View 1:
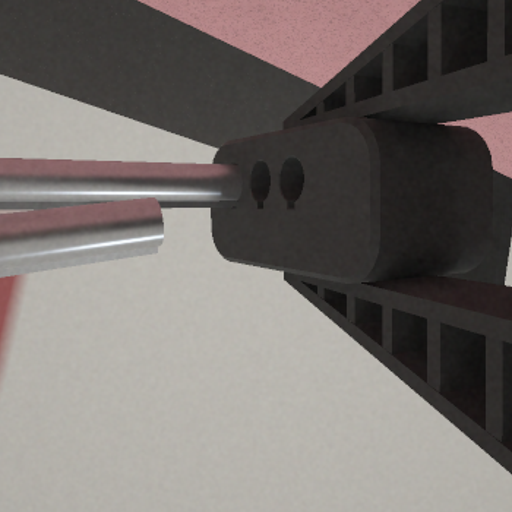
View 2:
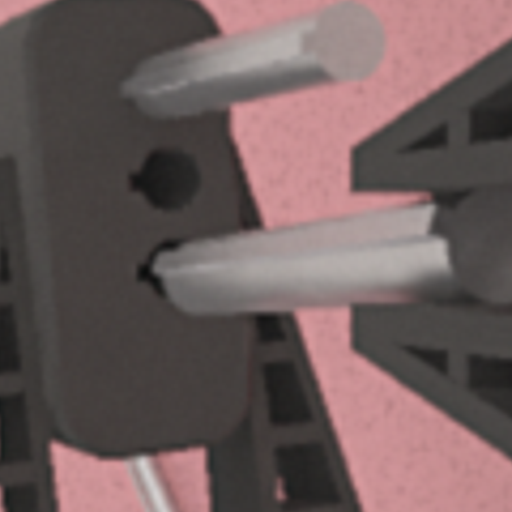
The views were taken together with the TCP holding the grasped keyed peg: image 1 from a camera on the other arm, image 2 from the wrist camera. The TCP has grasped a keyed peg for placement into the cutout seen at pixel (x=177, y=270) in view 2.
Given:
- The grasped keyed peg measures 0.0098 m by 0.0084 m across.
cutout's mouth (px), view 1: x=290, y=179
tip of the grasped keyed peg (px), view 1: x=156, y=221
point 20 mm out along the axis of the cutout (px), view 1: x=194, y=177
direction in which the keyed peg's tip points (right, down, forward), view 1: [0.88, -0.12, 0.45]
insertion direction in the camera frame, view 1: [0.86, -0.02, 0.51]
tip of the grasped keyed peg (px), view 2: x=198, y=277
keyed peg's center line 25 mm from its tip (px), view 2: x=262, y=270
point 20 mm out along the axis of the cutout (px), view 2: x=235, y=272
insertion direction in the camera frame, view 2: [-0.40, -0.01, 0.91]
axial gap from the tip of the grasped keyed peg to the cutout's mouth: 27.1 mm
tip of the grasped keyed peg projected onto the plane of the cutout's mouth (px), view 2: x=123, y=274
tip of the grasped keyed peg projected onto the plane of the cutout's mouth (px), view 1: x=290, y=218

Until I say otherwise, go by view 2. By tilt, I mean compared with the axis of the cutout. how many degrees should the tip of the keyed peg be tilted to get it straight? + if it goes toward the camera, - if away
+6.4°

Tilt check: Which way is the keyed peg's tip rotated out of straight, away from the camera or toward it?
The tip is rotated 6.4° away from the camera.

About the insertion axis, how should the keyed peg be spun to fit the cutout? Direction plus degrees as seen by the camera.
CCW 23.6°

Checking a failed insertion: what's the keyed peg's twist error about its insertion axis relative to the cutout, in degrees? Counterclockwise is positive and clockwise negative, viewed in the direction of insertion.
-23.6°

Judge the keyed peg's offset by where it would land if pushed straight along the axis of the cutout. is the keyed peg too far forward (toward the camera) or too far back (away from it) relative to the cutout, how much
too far forward, 7.5 mm

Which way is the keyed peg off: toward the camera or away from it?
Toward the camera, 7.5 mm.

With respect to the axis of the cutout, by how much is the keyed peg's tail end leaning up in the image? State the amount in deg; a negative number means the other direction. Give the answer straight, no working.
2.4

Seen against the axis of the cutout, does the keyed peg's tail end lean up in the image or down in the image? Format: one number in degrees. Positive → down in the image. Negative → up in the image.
-2.4
